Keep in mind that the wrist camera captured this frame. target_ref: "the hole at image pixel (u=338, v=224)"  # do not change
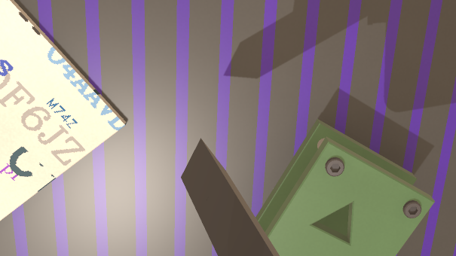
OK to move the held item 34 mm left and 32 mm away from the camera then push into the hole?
No. That move goes the wrong way. Tilt the held item's tail end 15° left and 9° toward the camera, pivoting on its leading end. Roll it 32° clockwise, as seen from its tail end. Move the held item 34 mm right and 32 mm away from the camera. Then guide it straight in.
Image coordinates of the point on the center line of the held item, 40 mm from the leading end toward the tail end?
(251, 246)
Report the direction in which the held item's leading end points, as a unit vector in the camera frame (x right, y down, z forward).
[-0.41, -0.45, 0.79]
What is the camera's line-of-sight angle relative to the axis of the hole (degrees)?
29°
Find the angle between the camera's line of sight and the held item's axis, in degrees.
29°
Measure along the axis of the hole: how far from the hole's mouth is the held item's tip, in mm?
15 mm
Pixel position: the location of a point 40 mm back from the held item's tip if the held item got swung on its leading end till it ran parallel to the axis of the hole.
(189, 233)
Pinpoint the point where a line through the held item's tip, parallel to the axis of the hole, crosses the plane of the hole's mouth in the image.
(205, 143)
